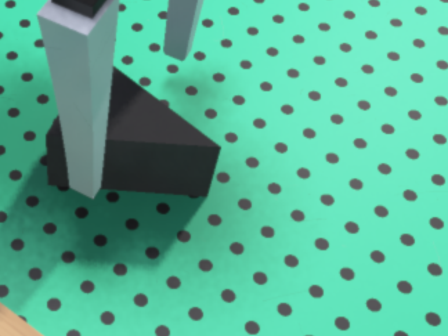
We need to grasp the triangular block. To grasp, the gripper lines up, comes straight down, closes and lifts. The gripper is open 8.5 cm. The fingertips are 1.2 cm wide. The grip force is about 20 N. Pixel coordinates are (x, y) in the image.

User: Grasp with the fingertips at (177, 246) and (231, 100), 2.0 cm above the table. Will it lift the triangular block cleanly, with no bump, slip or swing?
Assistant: Yes
